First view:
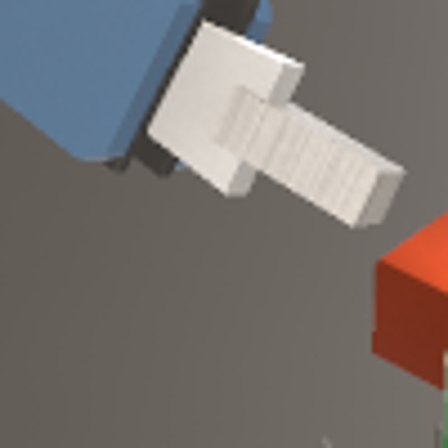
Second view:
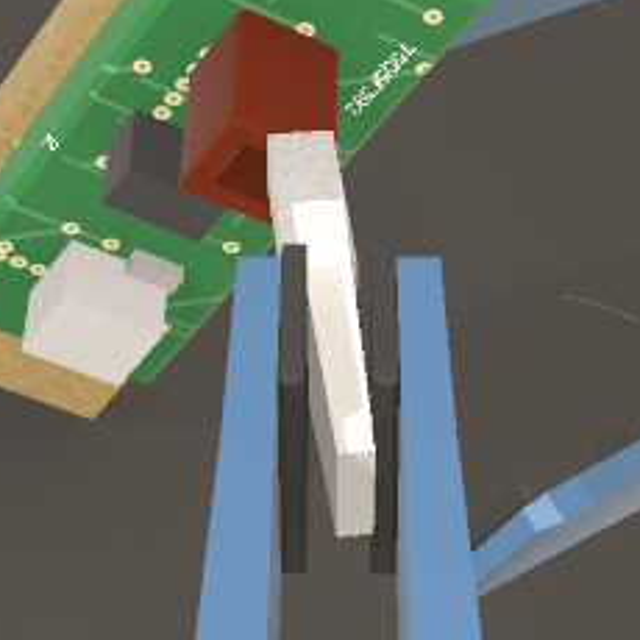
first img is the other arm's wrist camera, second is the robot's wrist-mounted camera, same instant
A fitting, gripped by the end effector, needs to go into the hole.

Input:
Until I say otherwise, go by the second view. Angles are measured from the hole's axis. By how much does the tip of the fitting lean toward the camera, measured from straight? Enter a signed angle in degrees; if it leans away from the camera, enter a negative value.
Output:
-7°
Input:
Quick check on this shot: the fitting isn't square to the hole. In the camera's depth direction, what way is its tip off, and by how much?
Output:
Away from the camera, 7°
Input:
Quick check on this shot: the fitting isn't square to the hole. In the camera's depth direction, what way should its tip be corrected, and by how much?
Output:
Toward the camera, 7°
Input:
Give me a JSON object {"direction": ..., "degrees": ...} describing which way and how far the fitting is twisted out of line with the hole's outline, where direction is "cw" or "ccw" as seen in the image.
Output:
{"direction": "ccw", "degrees": 30}
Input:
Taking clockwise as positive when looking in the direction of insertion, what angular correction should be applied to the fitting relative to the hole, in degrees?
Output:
30°
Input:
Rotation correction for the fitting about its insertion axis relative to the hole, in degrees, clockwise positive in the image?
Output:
+30
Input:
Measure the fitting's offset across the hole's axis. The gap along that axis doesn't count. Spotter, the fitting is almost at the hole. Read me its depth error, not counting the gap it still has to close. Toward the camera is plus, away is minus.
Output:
+6 mm
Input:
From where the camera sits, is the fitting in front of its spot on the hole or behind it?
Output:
in front
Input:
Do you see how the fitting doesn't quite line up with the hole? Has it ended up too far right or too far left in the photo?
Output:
It's ended up too far right.
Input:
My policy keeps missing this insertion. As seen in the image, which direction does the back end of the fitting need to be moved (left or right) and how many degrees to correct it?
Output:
Left, 7 degrees
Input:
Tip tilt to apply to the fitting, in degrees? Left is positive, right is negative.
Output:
-7°
